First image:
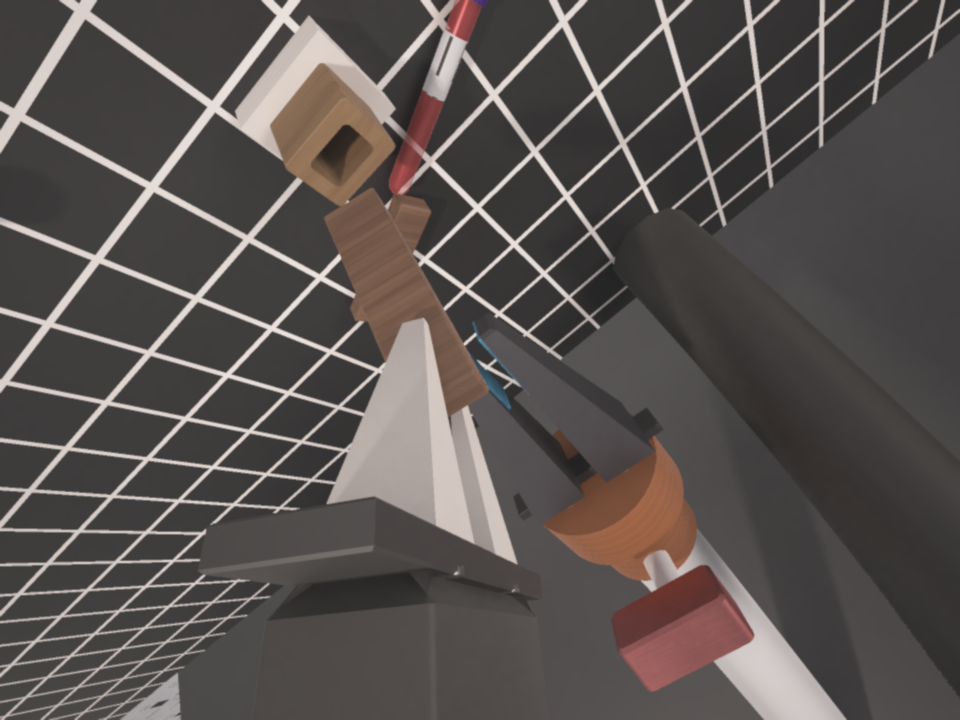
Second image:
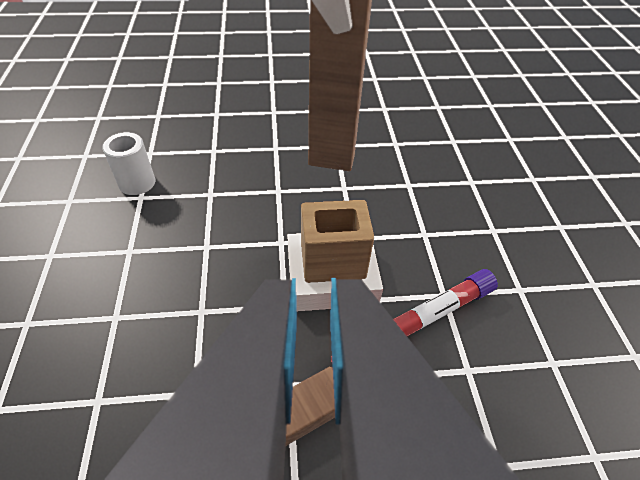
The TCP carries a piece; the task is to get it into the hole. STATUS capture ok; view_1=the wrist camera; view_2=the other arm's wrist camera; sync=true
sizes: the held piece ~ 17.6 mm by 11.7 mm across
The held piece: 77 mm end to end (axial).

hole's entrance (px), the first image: (342, 156)
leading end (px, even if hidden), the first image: (357, 214)
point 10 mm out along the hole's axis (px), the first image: (350, 171)
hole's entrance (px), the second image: (336, 220)
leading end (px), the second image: (331, 160)
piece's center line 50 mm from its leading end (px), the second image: (339, 41)
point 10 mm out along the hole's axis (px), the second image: (338, 205)
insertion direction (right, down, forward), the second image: [-0.03, 0.64, 0.77]
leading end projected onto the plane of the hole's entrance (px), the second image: (327, 217)
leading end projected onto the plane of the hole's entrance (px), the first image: (330, 160)

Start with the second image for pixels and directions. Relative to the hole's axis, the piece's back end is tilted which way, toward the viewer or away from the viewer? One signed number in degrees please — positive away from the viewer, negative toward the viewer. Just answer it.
0.0

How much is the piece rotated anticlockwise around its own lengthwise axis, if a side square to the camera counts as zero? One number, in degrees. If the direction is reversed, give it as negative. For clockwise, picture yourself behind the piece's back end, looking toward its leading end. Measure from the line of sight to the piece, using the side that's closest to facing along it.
-7.6

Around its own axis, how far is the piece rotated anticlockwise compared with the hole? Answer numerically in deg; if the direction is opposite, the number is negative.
-16.8

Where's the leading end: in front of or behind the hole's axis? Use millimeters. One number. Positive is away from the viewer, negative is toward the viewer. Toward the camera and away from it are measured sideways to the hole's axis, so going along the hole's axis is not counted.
1.7

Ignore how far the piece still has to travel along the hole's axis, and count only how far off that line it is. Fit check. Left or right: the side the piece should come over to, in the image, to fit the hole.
Right

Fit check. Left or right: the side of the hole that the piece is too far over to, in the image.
Left
